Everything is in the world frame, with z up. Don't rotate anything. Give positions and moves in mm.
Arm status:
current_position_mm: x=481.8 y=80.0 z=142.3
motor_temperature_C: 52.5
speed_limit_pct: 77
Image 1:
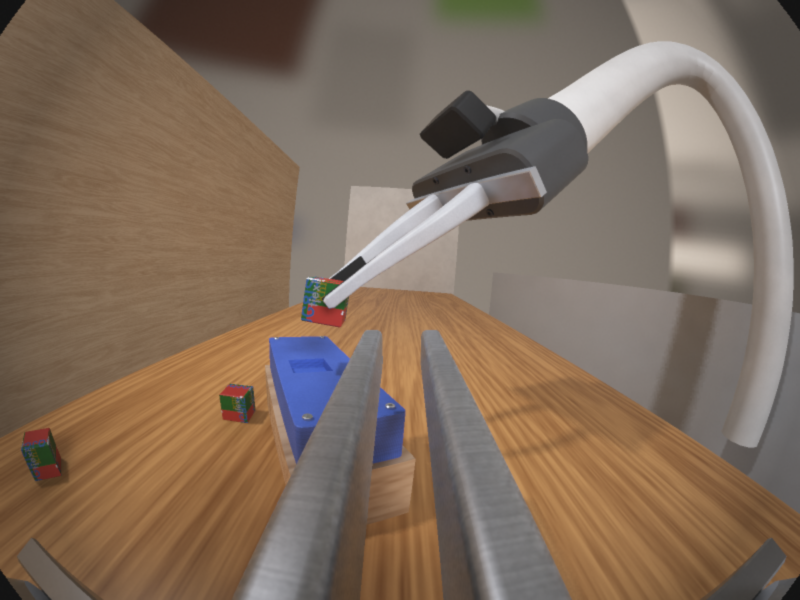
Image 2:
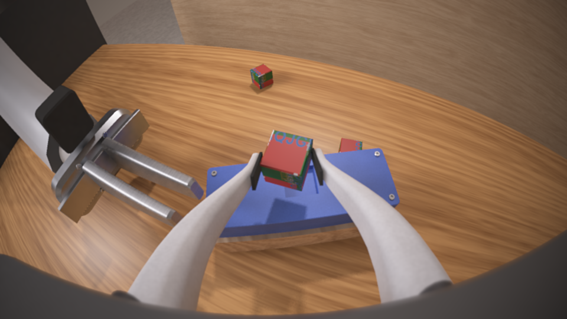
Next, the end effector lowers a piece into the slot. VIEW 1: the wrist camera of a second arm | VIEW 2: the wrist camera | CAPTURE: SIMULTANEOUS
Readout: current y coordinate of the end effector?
80.0 mm
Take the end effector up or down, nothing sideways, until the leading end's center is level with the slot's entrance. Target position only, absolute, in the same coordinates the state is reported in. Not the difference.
x=481.8 y=80.0 z=116.2
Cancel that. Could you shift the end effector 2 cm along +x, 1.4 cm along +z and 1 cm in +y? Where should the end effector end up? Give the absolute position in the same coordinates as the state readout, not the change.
x=501.8 y=90.0 z=156.3
